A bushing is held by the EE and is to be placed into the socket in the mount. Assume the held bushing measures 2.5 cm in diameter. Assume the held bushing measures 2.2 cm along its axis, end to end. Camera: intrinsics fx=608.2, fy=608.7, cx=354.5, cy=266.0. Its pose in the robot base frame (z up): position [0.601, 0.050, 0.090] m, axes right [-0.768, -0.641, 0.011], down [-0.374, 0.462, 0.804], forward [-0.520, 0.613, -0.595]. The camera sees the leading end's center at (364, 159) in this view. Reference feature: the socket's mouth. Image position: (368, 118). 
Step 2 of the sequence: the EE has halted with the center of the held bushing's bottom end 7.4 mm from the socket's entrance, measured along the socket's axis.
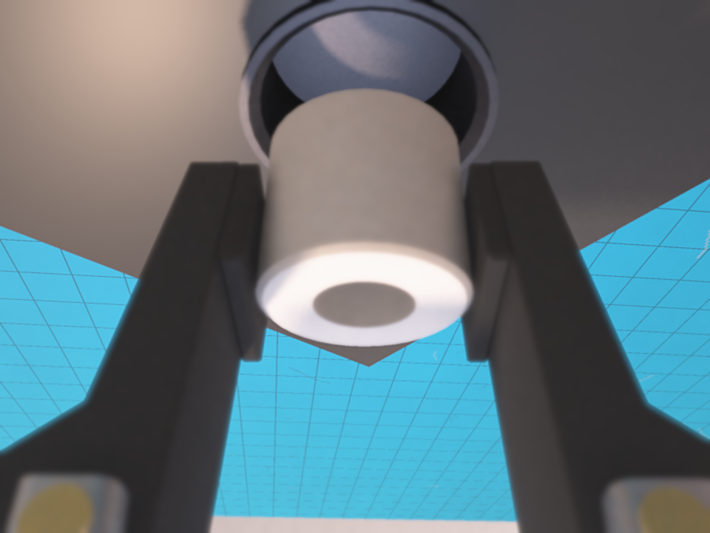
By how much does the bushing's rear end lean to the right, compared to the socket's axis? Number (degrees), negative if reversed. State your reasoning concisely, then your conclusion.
Leading end at (364, 159)
20 mm back along its center line: (364, 291)
If it were straight, that would be at (367, 281)
The difference has a component of 4.0 px to the left
At about 8.62 px/mm, that's 4.0 / 8.62 = 0.5 mm
Its rear end leans asin(0.5 / 20) = 1° that way, so its leading end points to the right
=> -1

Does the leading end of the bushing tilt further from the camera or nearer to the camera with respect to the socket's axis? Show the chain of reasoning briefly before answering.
Leading end at (364, 159)
20 mm back along its center line: (364, 291)
If it were straight, that would be at (367, 281)
The difference has a component of 10.2 px further from the camera
At about 4.9 px/mm, that's 10.2 / 4.9 = 2.1 mm
Its rear end leans asin(2.1 / 20) = 6° that way, so its leading end points nearer to the camera
=> Nearer

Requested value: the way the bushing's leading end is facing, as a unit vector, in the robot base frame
[0.05, -0.09, -0.99]

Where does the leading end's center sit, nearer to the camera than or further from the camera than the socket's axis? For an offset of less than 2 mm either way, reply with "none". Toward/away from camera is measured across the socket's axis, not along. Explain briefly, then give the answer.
Leading end at (364, 159), socket at (368, 118)
Gap along the axis ≈ 7.4 mm
Pushed straight in, it lands at (363, 122)
Its miss has a component of 4.3 px further from the camera
Scale that way ≈ 5.59 px/mm
Offset = 4.3 / 5.59 = 0.8 mm
=> none

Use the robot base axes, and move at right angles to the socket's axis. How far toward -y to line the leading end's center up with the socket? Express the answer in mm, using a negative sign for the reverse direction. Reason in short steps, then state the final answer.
Move to the right ≈ 0.8 mm, along [-0.74, -0.67, 0.00]
Move further from the camera ≈ -0.8 mm, along [-0.67, 0.74, 0.00]
y: 0.8 × -0.67 + -0.8 × 0.74 = -1.1 mm
=> 1.1

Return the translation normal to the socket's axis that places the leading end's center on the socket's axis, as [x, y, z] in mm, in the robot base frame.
[-0.1, -1.1, 0.0]

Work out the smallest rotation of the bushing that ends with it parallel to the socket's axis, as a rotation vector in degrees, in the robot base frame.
[5, 3, 0]

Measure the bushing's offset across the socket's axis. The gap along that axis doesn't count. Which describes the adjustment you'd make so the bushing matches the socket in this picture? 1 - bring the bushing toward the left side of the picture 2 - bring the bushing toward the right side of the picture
2

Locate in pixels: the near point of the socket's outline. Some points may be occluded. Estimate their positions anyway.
(365, 18)

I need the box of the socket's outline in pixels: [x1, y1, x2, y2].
[259, 17, 478, 193]

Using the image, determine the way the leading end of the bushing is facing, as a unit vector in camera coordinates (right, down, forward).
[0.01, -0.86, 0.51]
